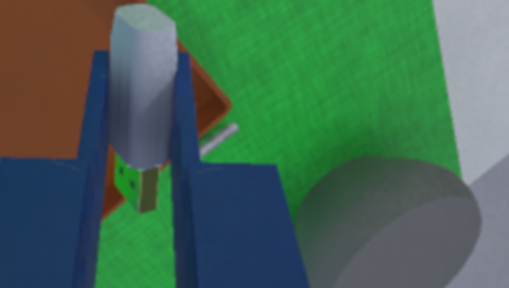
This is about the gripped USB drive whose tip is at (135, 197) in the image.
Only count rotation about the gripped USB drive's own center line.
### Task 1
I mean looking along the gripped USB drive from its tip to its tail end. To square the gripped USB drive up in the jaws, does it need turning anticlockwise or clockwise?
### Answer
anticlockwise
